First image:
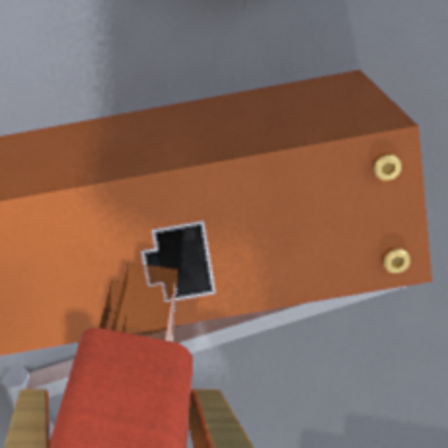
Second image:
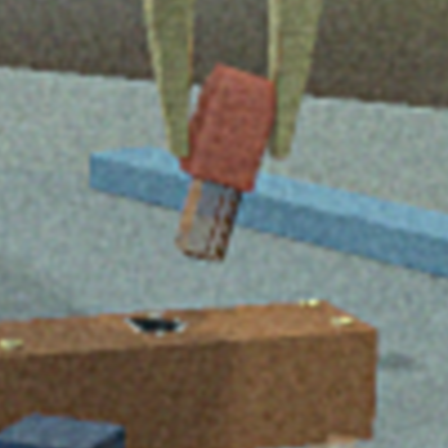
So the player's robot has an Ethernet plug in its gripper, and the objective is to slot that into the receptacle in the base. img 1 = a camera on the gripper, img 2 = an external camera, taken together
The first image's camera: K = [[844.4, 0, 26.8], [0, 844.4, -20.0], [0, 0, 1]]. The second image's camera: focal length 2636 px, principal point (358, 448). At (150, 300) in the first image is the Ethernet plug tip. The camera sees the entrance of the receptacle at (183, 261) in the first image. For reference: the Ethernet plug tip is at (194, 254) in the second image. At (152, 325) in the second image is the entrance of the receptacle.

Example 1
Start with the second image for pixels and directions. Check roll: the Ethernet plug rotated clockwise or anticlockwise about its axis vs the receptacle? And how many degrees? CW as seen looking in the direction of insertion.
Clockwise, 11.4°
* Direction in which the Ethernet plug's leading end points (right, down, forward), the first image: [0.26, -0.31, 0.91]
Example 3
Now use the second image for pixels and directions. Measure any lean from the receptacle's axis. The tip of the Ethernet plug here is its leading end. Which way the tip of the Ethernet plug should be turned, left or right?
It should be turned to the right.
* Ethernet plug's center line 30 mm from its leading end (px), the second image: (235, 107)
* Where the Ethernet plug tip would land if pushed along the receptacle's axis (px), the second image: (192, 329)
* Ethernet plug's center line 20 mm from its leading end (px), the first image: (128, 412)
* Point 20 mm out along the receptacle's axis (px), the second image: (154, 226)
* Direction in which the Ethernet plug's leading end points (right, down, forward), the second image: [-0.28, 0.95, 0.16]
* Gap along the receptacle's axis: 15.1 mm
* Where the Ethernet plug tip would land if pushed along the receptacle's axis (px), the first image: (137, 239)
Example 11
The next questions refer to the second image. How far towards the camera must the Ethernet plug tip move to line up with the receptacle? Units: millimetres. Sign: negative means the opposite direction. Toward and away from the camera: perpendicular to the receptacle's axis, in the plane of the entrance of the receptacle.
-2.7
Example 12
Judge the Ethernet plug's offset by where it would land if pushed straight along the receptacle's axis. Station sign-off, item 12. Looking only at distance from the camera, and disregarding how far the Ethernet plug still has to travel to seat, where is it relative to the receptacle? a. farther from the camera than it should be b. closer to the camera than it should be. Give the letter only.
b
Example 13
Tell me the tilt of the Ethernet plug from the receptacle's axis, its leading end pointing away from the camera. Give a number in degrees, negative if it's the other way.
-5.8
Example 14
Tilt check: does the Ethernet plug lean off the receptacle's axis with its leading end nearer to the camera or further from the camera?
Nearer
